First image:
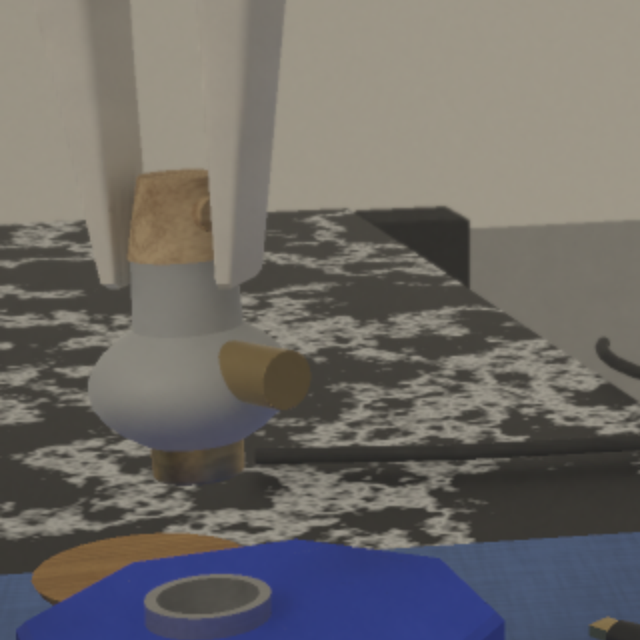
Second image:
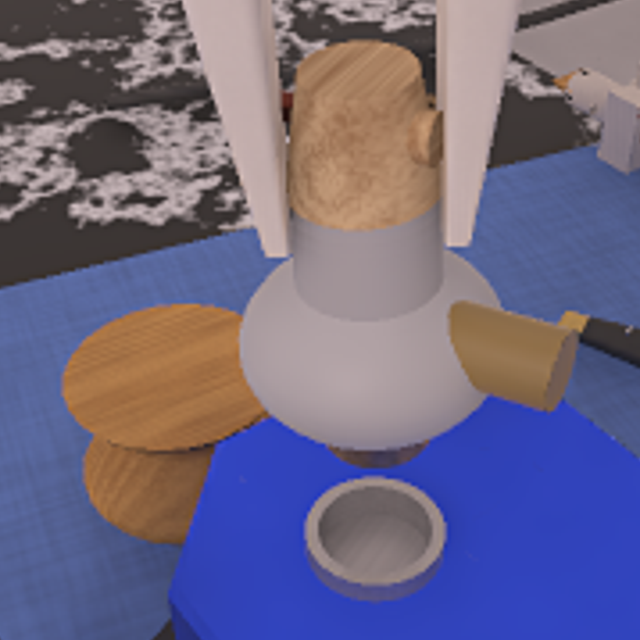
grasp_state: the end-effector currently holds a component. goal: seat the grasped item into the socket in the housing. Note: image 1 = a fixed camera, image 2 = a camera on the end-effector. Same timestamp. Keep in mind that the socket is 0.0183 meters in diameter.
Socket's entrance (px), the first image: [208, 595]
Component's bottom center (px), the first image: [199, 473]
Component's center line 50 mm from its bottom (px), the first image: [179, 202]
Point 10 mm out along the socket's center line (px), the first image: [207, 544]
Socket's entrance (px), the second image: [375, 528]
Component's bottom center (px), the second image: [377, 430]
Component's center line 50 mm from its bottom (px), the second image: [360, 111]
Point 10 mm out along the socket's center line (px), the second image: [375, 486]
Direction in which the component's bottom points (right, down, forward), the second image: [0.07, 0.72, 0.69]
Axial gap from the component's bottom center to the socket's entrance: 0.025 m
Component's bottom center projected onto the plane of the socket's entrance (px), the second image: [375, 540]
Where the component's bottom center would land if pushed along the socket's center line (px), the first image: [202, 600]

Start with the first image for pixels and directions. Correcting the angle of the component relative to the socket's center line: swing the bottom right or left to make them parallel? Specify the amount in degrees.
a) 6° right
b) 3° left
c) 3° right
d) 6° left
b

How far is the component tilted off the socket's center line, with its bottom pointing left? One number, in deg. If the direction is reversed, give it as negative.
-3

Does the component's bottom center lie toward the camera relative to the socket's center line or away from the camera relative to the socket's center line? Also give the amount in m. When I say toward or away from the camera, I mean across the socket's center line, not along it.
Toward, 0.002 m

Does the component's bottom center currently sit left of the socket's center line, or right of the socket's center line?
Left

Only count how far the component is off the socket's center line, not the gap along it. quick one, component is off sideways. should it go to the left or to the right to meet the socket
to the right
